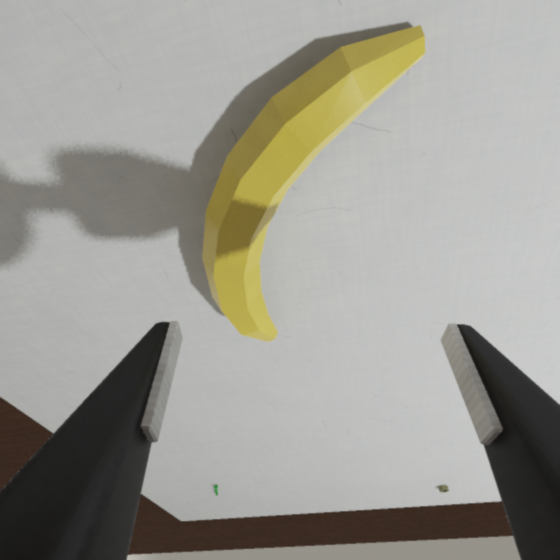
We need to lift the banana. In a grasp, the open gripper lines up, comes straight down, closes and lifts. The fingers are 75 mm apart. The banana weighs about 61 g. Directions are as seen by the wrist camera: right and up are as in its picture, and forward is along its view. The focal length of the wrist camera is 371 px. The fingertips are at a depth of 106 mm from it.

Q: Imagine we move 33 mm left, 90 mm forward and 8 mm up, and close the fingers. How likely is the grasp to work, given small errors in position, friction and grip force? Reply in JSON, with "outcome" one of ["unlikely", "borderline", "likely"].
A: {"outcome": "likely"}

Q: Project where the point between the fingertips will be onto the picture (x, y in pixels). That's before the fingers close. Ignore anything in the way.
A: (235, 290)
